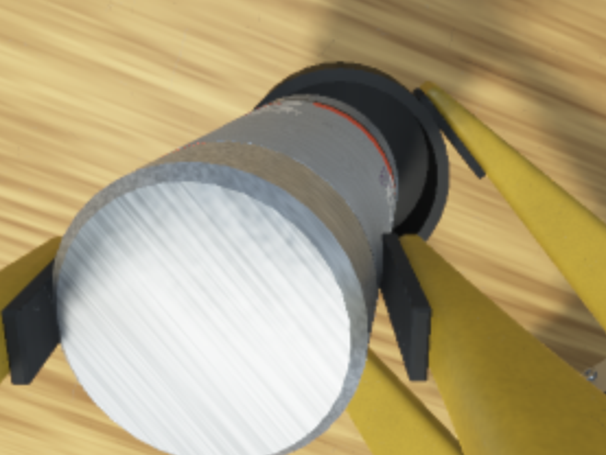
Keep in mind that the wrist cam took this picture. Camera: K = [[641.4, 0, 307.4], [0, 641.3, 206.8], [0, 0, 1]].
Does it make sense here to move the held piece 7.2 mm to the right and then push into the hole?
Not yet. Tilt the held piece's tail end 8 deg to the right, pivoting on its leading end. Then make that move, and slide it straight in.
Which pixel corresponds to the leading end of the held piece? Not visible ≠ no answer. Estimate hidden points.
[309, 182]
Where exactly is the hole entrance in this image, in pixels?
[338, 180]
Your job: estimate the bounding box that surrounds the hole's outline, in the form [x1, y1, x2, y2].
[241, 81, 437, 271]
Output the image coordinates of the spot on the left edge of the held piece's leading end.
[232, 179]
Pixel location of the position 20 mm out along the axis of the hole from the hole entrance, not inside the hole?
[339, 202]
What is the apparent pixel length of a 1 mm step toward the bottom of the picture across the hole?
3.9
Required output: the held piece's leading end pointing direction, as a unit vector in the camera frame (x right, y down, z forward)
[0.18, -0.27, 0.94]
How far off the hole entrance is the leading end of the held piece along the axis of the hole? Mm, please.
Hard to tell from nearly end-on: about 2 to 19 mm. A look from the side would settle it.
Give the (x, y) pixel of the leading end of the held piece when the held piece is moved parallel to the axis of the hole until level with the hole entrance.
[310, 178]
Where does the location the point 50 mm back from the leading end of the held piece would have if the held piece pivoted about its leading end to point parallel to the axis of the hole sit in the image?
[297, 256]
